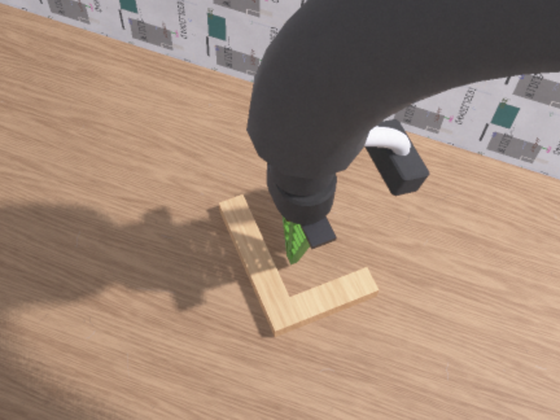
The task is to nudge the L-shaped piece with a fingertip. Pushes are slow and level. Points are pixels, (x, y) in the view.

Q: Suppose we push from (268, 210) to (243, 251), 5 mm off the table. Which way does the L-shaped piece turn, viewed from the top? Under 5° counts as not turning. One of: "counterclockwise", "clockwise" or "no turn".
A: counterclockwise
